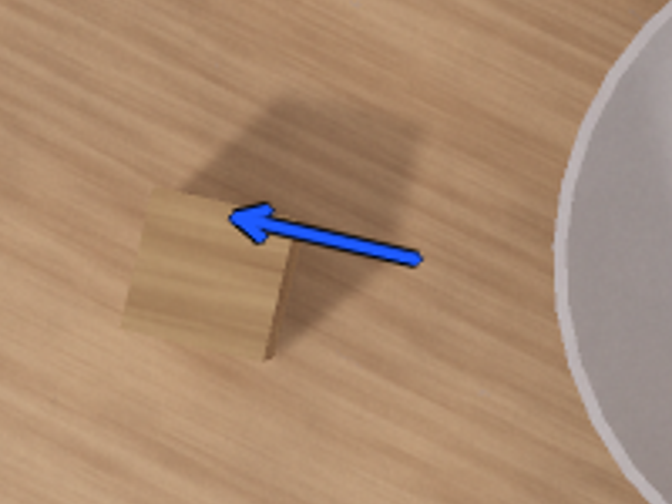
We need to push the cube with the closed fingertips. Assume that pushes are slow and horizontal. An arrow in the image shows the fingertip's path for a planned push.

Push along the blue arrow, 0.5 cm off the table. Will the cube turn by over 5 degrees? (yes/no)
yes
